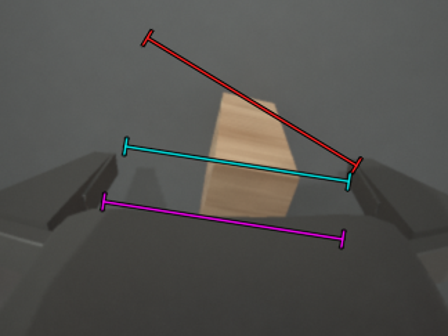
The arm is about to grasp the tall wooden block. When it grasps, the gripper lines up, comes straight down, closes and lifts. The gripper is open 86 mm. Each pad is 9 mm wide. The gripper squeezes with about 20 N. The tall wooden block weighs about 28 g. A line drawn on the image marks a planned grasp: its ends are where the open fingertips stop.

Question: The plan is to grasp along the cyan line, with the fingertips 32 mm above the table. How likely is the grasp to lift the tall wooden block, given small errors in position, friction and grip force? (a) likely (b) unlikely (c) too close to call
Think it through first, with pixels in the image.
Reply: Open fingertips: (125, 146) and (348, 181)
Way in: clear.
The fingers overlap it by 31 mm from their tips.
Width at the pads: 22 mm
Once gripped, the pads press on it head-on.
Weight: about 28 g
Center of mass: (241, 165), 1 mm horizontally from the middle of where it's gripped
The pads can hold that.
Answer: a
